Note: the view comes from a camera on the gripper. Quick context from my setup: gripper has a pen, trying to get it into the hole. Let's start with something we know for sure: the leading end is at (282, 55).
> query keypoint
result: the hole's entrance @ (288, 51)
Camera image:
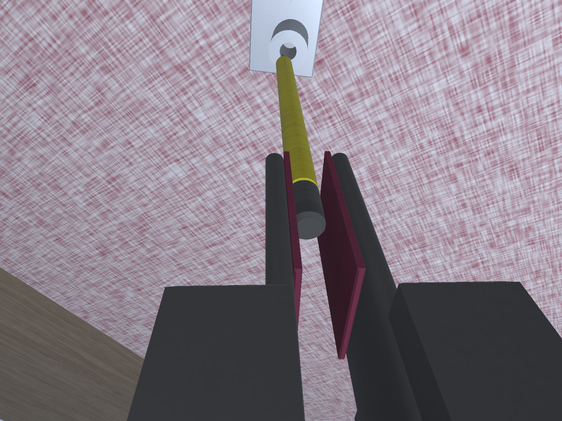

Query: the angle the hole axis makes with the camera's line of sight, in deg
16.2
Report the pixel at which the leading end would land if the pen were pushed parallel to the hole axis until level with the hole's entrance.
(283, 51)
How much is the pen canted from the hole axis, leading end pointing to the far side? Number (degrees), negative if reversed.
3.9
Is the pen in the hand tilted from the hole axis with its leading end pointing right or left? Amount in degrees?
5.4° left
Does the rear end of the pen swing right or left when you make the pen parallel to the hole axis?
left
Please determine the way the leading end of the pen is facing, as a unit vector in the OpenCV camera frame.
[-0.03, -0.61, 0.79]
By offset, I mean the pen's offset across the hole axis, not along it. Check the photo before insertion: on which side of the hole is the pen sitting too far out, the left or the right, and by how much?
The left, 2.6 mm
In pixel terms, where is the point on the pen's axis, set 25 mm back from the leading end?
(284, 68)
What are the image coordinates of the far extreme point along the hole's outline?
(286, 60)
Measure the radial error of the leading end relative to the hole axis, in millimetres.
2.6
